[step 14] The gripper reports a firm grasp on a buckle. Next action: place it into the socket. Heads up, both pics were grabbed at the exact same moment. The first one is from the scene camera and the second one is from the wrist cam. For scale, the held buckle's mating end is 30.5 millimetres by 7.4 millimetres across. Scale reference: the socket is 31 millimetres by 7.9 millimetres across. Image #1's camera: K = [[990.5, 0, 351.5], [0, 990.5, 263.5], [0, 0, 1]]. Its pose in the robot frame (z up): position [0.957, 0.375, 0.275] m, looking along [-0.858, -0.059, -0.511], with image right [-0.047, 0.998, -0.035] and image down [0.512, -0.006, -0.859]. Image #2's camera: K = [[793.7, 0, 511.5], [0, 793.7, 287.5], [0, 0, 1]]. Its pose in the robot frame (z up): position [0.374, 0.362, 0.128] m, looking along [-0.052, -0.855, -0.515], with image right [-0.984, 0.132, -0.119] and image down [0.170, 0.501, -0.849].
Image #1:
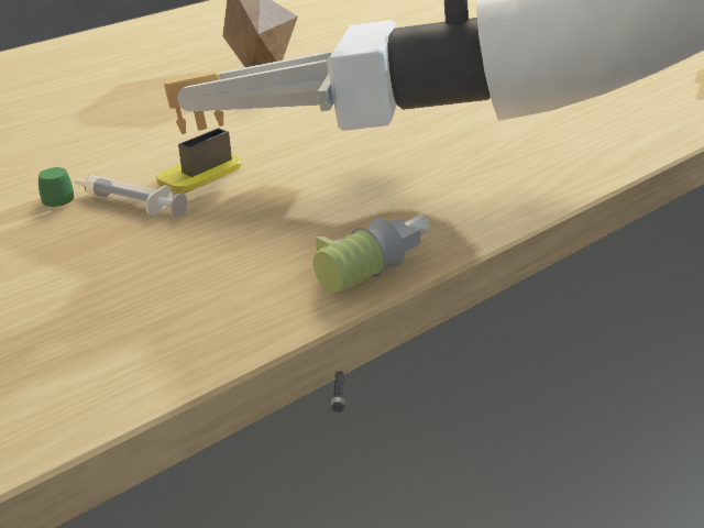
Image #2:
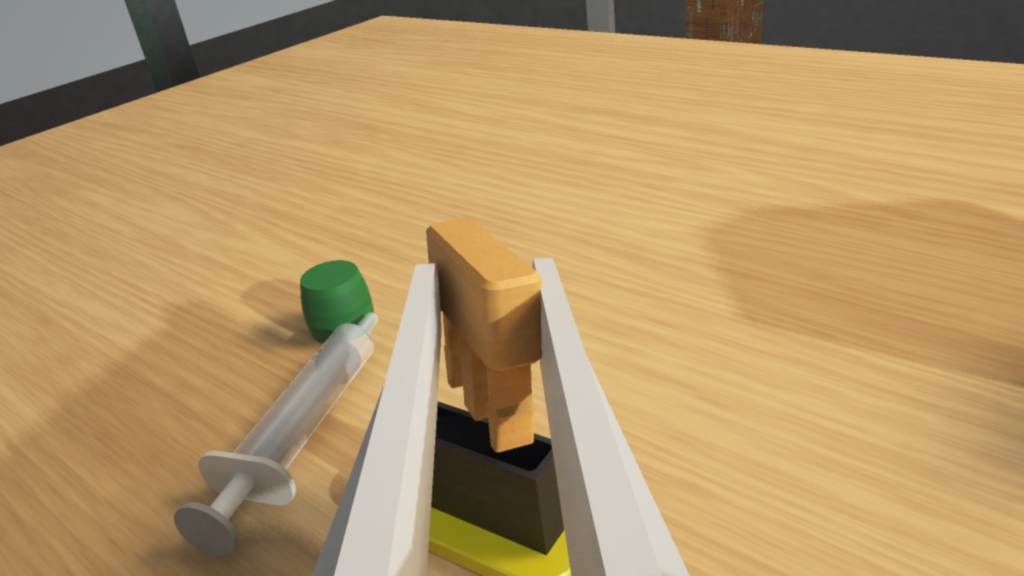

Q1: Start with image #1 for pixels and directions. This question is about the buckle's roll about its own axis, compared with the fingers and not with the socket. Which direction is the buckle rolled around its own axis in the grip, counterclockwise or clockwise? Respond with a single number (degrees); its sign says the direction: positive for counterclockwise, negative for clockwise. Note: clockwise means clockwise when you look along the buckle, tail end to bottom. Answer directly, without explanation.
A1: 20.1
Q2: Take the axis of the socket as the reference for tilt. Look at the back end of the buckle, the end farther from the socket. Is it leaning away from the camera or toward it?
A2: Away
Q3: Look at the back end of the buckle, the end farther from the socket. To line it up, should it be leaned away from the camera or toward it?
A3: Toward it
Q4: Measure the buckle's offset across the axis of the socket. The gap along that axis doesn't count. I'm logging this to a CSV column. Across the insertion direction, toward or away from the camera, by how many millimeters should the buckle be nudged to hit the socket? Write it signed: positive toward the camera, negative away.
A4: 3
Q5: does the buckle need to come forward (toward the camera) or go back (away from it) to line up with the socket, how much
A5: forward, 3 mm
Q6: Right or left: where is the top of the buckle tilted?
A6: left
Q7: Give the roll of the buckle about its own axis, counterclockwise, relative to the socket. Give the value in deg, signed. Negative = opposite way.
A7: -34.5
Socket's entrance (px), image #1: [203, 137]
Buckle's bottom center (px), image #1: [202, 128]
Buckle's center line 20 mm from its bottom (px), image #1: [195, 98]
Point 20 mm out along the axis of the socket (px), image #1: [200, 108]
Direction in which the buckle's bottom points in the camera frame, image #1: [0.15, 0.90, 0.41]
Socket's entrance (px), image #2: [475, 434]
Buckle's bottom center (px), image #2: [487, 410]
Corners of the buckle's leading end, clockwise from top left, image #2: [447, 382], [480, 374], [534, 442], [496, 452]
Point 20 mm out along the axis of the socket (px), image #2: [459, 351]
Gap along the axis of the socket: 5 mm
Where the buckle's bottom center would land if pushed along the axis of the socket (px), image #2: [491, 428]
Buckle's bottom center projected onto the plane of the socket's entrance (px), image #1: [203, 135]
